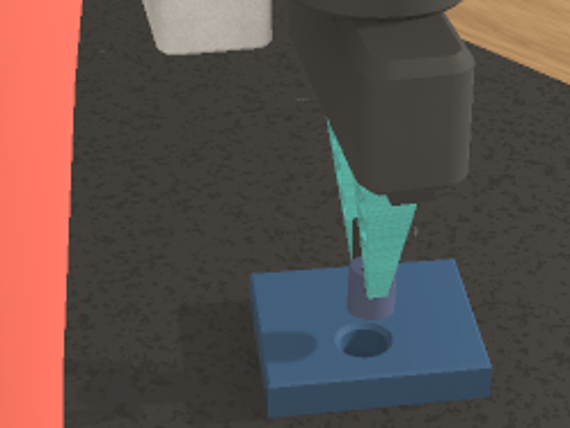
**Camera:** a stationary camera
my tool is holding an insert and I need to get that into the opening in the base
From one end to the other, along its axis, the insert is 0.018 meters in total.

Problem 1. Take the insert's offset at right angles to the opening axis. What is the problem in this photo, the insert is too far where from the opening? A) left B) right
B
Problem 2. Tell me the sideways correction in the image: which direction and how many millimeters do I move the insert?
Left, 2 mm
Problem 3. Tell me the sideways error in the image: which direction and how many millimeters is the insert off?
Right, 2 mm
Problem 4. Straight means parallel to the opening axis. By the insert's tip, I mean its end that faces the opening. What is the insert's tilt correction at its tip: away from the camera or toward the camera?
The tip needs 6° away from the camera.
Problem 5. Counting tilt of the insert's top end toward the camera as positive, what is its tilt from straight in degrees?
-6°
